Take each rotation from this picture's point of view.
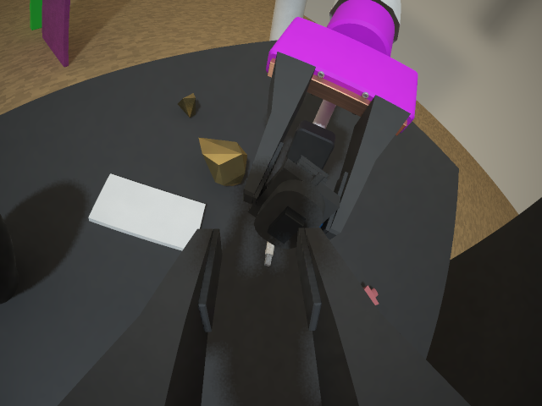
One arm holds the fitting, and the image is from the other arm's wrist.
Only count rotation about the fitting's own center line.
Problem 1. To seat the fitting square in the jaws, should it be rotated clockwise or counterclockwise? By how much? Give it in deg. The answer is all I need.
counterclockwise, 13.2°
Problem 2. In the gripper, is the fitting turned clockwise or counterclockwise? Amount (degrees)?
clockwise, 13.2°
